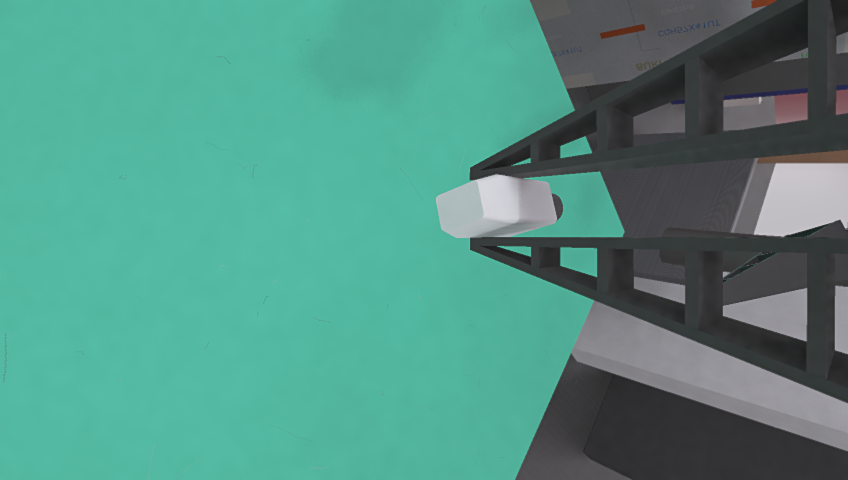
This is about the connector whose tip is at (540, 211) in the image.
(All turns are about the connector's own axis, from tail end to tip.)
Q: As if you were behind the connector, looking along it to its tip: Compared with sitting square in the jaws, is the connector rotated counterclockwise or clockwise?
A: counterclockwise
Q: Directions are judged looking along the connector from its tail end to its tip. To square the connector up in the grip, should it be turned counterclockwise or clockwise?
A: clockwise
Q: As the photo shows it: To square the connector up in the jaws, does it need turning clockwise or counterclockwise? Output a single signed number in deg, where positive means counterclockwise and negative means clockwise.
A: -14
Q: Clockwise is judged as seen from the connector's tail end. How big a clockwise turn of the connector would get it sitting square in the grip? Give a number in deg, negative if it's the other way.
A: 14
